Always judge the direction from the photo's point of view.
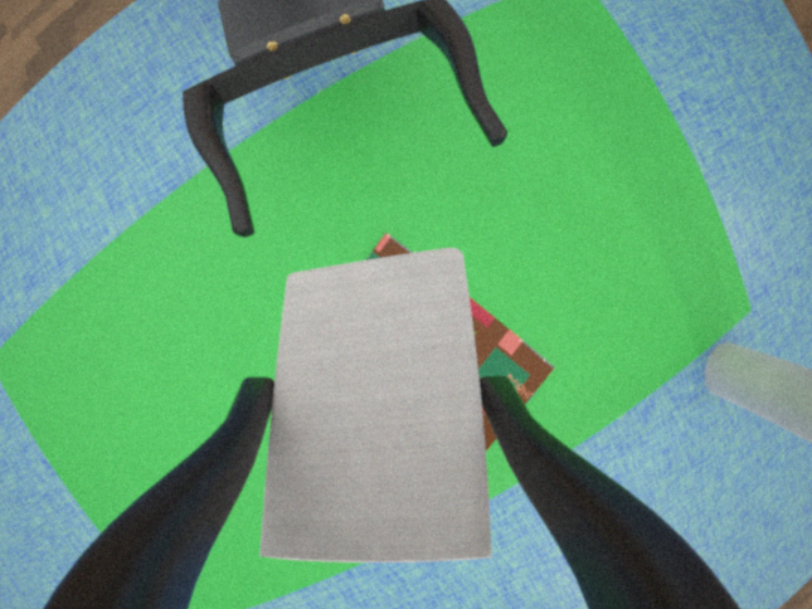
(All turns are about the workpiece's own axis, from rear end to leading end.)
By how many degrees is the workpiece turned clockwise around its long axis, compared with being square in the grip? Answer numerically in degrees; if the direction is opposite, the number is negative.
-16
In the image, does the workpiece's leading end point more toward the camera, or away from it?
away
